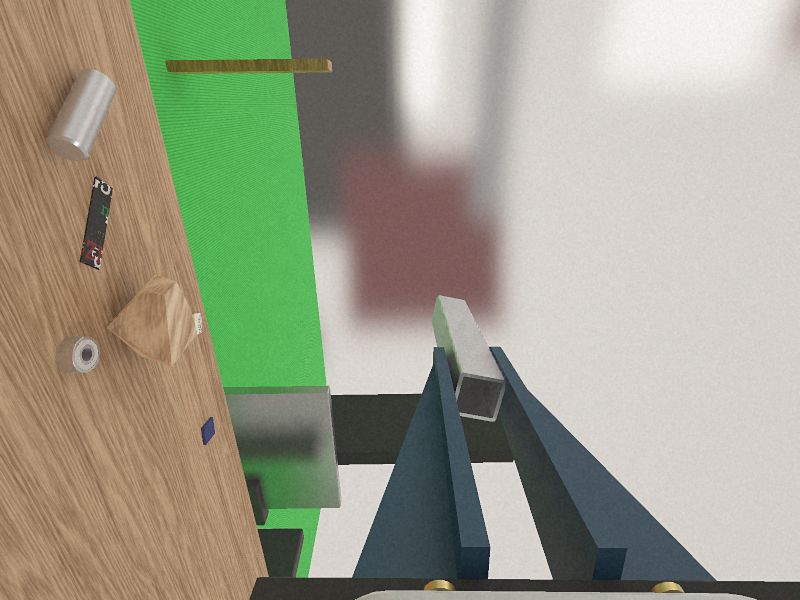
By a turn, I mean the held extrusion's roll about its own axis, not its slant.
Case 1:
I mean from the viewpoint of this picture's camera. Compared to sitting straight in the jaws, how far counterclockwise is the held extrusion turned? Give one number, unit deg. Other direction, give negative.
-11.9
